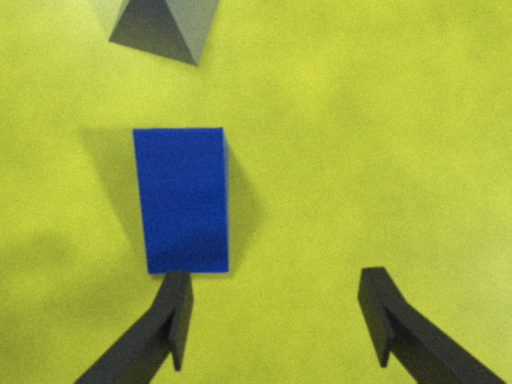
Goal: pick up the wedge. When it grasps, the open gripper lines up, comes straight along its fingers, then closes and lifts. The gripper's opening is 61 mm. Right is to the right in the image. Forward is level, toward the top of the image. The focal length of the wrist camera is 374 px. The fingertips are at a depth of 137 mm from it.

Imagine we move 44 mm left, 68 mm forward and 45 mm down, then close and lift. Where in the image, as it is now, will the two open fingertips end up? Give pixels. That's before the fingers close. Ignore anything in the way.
[123, 135] and [244, 133]

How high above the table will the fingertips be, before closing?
13 mm

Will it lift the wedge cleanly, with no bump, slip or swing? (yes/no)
yes

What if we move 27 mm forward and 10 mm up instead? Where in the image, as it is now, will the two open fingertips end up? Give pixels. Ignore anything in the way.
[189, 209] and [364, 206]

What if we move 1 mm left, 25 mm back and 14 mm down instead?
[195, 344] and [349, 341]

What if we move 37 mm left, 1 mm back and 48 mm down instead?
[134, 275] and [258, 273]

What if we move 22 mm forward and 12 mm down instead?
[198, 226] and [348, 223]

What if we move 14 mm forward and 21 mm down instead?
[201, 245] and [344, 242]

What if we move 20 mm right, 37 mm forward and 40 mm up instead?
[245, 166] and [469, 162]

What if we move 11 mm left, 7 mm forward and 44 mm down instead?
[185, 258] and [311, 256]
